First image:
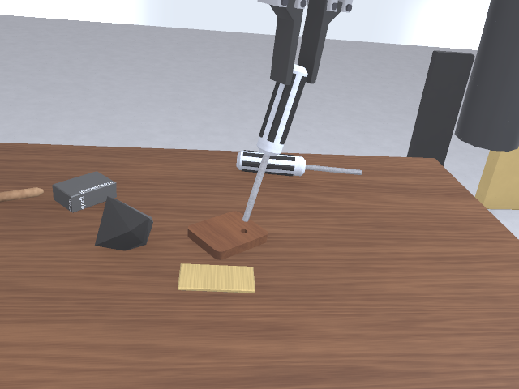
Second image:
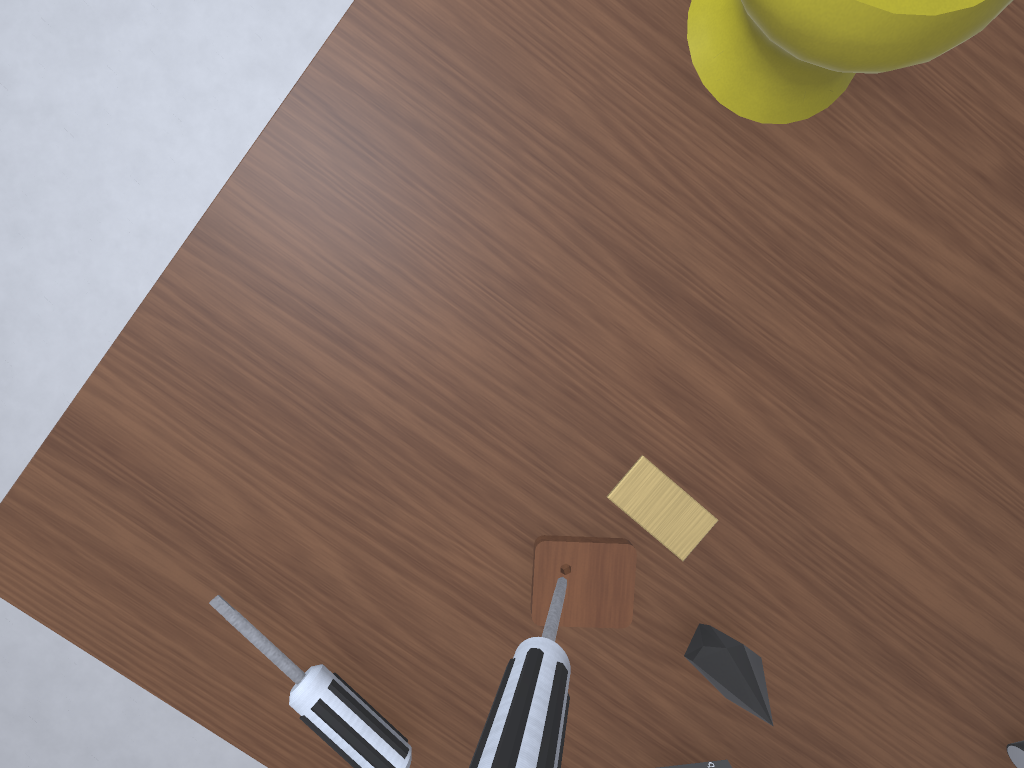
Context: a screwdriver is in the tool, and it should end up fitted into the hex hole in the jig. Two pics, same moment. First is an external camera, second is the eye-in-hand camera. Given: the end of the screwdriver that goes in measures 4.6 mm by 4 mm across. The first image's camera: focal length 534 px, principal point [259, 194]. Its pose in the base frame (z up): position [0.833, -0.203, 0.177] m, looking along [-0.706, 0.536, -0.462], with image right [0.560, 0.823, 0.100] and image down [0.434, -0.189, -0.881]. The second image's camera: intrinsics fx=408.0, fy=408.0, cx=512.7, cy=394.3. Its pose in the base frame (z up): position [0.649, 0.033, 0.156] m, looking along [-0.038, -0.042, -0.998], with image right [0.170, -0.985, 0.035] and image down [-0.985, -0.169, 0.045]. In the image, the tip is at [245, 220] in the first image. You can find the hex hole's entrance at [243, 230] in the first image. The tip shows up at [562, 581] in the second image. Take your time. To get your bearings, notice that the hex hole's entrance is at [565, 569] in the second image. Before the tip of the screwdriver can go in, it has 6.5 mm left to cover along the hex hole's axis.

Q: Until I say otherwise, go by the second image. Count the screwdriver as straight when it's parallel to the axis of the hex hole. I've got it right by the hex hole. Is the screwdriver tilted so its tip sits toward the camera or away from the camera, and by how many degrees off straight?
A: Tip away from the camera, 6.2°
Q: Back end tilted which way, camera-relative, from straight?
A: Toward the camera.
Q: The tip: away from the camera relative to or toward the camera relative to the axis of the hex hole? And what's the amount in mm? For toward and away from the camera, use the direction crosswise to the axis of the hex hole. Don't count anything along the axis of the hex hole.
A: Away, 1.4 mm
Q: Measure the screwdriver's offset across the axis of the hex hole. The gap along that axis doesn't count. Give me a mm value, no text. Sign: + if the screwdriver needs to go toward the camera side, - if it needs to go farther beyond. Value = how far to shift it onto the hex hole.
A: 1.4
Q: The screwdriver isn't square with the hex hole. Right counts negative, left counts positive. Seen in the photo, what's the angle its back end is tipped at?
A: 14.2°
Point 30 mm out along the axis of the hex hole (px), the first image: [247, 194]
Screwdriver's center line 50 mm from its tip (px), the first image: [266, 155]
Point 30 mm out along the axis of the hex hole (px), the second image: [578, 606]
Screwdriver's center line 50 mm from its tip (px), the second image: [544, 654]
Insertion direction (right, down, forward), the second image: [-0.03, -0.04, 1.00]
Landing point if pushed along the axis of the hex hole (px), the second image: [560, 574]
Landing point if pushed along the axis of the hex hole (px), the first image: [244, 228]
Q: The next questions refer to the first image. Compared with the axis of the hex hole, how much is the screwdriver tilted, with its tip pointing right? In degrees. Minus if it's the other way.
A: -11.7
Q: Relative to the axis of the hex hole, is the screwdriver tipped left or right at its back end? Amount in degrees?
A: Right, 11.7°
